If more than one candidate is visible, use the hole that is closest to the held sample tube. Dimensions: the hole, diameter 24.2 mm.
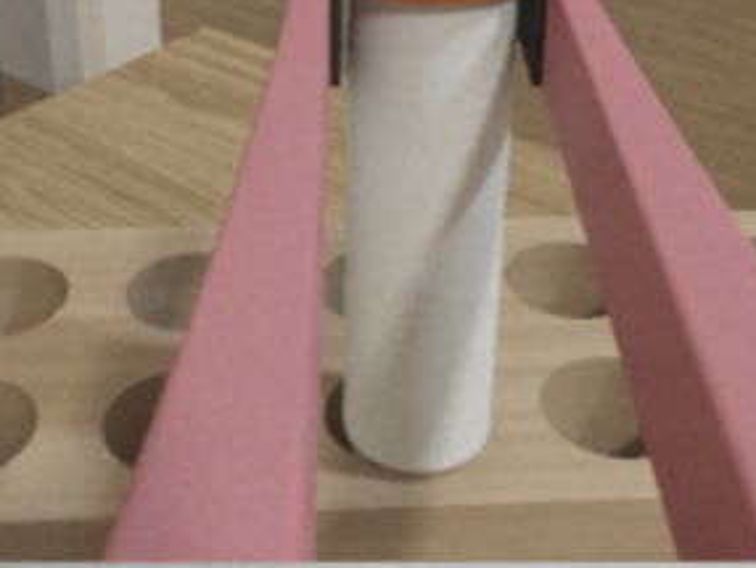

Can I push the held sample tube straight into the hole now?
Not yet. Move the held sample tube 3 mm left and 4 mm to the far side. Then slide it straight in.
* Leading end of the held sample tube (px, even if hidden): (416, 423)
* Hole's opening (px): (400, 412)
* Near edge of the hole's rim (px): (398, 467)
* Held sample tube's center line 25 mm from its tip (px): (421, 289)
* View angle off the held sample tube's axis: 48°
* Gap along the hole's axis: 2 mm
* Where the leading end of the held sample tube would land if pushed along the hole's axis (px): (416, 432)
